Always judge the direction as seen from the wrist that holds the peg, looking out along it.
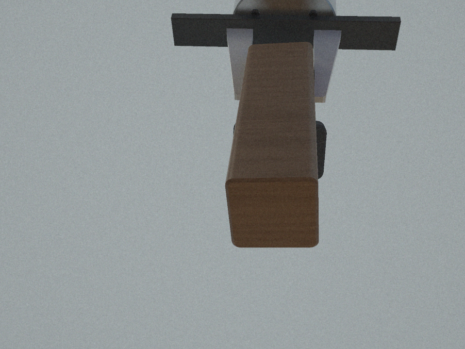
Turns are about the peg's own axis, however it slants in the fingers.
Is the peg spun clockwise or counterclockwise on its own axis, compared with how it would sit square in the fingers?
Clockwise
